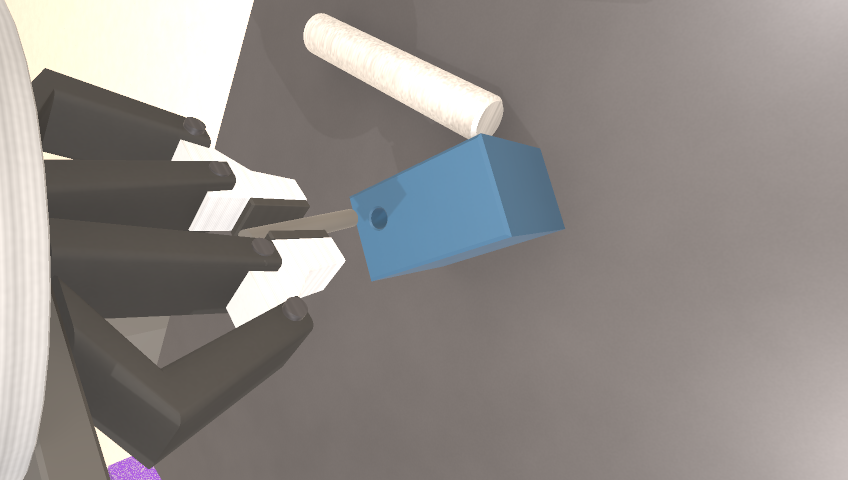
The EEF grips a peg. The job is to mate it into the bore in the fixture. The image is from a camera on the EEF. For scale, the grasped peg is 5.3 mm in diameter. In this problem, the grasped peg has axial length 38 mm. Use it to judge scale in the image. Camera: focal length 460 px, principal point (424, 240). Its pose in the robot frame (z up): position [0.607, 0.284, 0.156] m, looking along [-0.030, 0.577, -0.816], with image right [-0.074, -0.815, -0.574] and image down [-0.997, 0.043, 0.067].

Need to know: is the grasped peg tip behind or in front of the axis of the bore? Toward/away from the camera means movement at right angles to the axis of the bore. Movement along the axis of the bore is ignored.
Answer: in front

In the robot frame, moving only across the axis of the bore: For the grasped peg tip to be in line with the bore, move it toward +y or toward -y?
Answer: +y

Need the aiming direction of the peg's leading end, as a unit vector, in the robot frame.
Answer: [0.12, 0.10, -0.99]

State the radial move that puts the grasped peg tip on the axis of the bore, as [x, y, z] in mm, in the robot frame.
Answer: [-0.5, 0.7, 0.0]

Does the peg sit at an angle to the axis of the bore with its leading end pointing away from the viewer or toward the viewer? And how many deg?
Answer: away, 6°

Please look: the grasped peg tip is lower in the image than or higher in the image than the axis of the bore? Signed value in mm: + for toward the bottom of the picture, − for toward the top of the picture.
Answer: -0.5

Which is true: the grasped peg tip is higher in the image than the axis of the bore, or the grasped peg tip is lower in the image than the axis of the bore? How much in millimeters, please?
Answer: higher, 0.5 mm

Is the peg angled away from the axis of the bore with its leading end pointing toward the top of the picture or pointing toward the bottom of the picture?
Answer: up

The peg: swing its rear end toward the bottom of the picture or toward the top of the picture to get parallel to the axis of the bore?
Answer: up

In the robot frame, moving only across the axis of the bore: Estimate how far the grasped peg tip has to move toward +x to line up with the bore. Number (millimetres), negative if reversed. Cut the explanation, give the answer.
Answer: -0.5

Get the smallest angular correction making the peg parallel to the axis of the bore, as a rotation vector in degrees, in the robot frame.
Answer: [-6, 7, 0]

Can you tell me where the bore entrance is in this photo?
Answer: (378, 218)

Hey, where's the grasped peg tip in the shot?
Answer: (350, 217)

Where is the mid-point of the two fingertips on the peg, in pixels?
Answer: (307, 233)

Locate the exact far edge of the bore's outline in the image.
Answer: (370, 218)

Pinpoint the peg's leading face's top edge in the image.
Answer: (349, 208)

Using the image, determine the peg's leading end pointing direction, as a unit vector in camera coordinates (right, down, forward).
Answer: [0.48, -0.18, 0.86]

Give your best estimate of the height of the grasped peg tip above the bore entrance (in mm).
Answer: 12.9 mm

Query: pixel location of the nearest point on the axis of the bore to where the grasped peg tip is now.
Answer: (349, 219)

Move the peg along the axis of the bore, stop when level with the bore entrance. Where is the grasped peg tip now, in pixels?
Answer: (379, 216)
